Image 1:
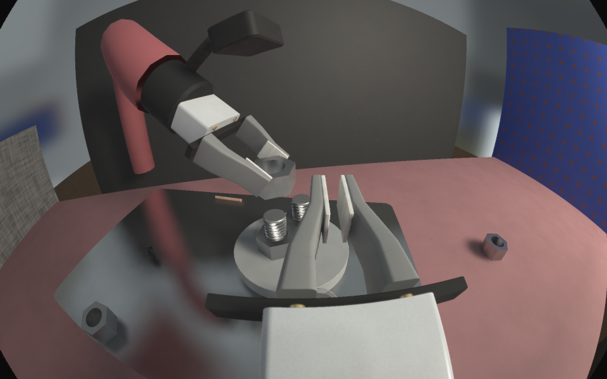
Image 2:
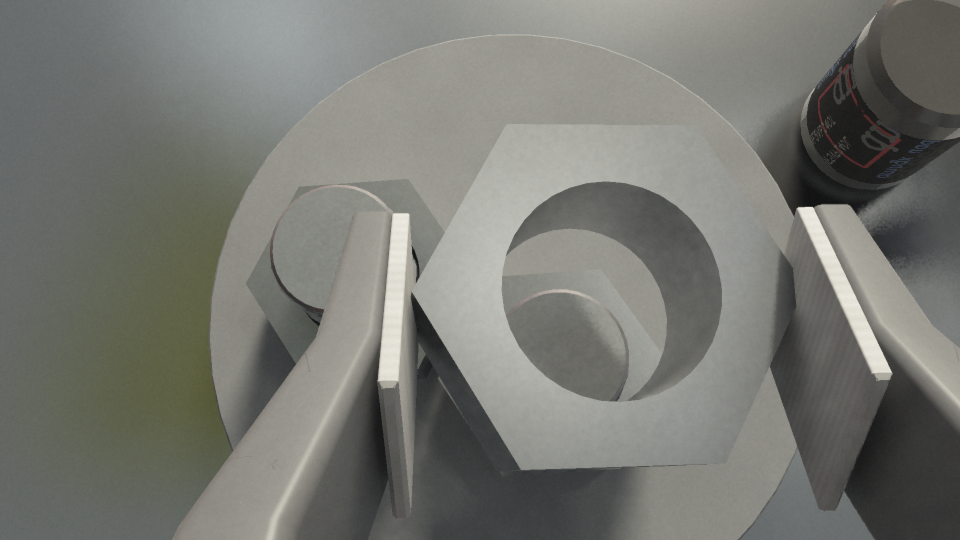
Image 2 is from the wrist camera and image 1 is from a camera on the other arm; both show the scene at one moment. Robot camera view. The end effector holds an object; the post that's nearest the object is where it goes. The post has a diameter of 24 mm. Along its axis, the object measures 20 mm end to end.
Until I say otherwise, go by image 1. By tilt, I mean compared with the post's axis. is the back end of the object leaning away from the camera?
no
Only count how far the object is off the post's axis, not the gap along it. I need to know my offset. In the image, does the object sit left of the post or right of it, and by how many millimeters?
Right of it, 1 mm
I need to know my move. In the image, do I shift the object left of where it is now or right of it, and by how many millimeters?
Left of it, 1 mm
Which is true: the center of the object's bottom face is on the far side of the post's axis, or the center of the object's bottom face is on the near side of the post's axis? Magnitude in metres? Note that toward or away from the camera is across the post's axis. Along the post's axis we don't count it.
0.000 m
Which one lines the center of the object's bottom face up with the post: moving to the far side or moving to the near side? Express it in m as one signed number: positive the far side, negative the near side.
0.000
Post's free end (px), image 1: [274, 215]
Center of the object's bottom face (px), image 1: [273, 185]
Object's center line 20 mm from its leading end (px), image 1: [271, 166]
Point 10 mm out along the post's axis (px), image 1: [273, 206]
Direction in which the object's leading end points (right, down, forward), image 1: [0.01, 0.81, 0.59]
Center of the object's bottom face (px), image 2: [575, 319]
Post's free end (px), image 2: [560, 356]
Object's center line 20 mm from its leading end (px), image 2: [612, 289]
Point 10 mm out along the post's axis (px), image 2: [564, 349]
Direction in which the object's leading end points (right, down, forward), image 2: [-0.10, 0.22, 0.97]
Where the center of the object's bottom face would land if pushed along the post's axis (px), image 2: [559, 350]
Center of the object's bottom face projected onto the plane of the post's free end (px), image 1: [275, 215]
